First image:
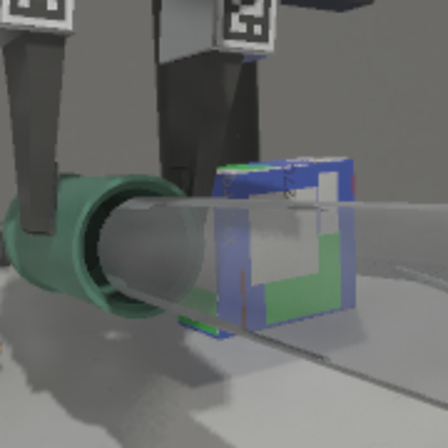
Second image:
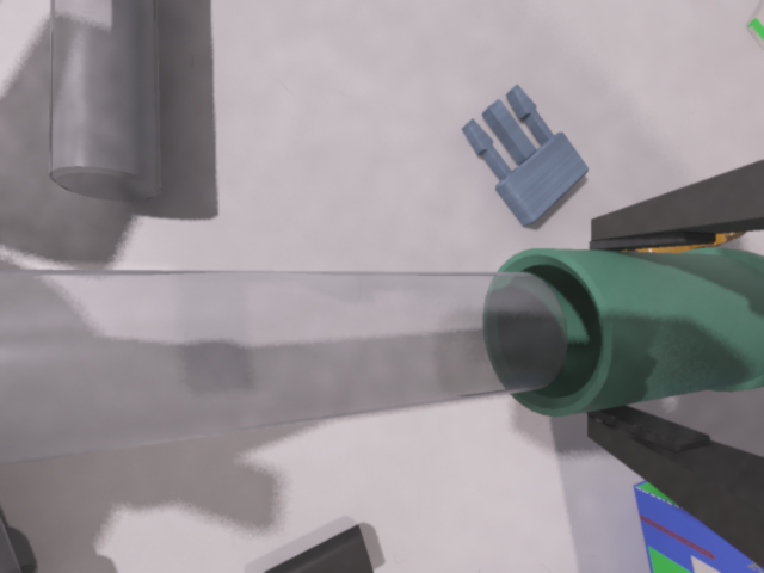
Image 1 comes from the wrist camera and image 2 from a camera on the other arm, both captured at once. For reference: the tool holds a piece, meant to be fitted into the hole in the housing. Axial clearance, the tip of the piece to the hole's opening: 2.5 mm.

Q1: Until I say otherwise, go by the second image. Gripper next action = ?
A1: It's lined up and straight, so guide it straight in.
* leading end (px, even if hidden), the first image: (144, 247)
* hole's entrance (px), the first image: (140, 246)
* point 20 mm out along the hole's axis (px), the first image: (183, 254)
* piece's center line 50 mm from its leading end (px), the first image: (284, 273)
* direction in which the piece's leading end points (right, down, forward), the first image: [-0.32, -0.02, 0.95]
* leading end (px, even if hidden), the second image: (523, 329)
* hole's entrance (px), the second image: (533, 330)
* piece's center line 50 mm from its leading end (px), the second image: (234, 348)
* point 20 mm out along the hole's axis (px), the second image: (440, 336)
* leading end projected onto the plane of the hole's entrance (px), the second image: (533, 329)
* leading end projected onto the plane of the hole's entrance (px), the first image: (139, 246)
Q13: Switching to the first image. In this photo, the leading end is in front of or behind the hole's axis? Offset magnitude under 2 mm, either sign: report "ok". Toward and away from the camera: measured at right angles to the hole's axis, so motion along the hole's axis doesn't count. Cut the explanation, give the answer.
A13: ok
